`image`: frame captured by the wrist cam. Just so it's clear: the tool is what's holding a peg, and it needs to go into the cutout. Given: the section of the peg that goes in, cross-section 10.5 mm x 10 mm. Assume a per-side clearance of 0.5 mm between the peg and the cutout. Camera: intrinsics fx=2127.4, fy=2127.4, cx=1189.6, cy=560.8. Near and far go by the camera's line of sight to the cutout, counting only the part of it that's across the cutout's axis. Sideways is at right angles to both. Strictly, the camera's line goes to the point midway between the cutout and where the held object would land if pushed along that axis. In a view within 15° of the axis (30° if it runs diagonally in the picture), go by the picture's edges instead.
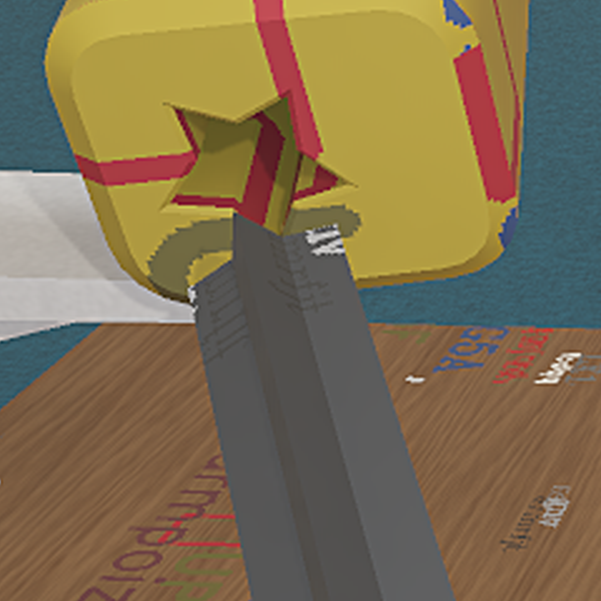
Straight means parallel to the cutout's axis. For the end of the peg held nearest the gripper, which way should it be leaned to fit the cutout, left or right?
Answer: left

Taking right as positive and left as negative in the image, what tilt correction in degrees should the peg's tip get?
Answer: 12.2°

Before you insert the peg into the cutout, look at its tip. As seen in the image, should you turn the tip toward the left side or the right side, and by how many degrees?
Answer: The right side, 12.2 degrees

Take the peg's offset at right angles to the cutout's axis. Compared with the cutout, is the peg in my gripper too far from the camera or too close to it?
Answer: It's too far from the camera.

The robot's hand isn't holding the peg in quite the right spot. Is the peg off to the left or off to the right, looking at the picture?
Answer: It's off to the right.

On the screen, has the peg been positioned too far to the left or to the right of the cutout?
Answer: It has been positioned too far to the right.

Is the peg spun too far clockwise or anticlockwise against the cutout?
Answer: clockwise

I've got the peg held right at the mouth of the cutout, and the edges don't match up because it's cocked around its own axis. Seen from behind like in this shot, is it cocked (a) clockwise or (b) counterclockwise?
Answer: a

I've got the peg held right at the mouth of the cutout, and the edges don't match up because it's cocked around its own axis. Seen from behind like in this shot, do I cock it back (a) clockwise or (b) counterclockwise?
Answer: b
